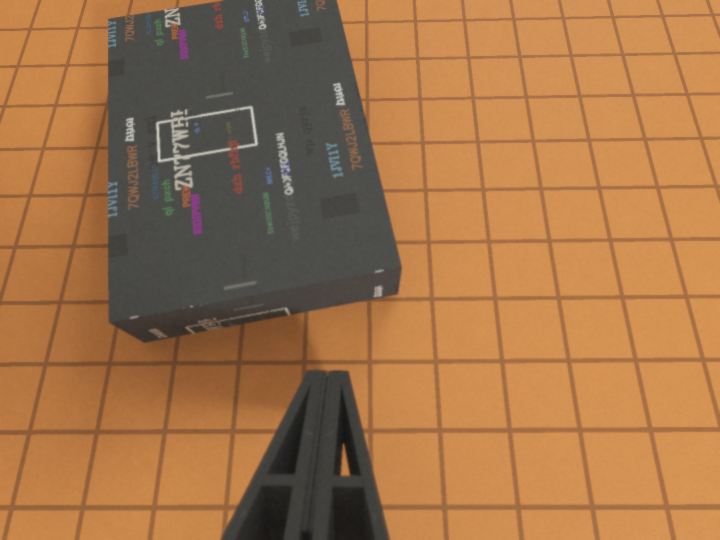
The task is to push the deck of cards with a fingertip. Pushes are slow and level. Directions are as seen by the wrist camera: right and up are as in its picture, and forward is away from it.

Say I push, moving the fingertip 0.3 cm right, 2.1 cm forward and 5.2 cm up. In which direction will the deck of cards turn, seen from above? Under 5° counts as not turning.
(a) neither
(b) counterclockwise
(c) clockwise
b

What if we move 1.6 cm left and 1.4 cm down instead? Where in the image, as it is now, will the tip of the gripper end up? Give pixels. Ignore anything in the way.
[260, 459]

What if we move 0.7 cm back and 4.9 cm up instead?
[327, 180]

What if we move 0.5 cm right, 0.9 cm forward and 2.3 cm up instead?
[351, 298]
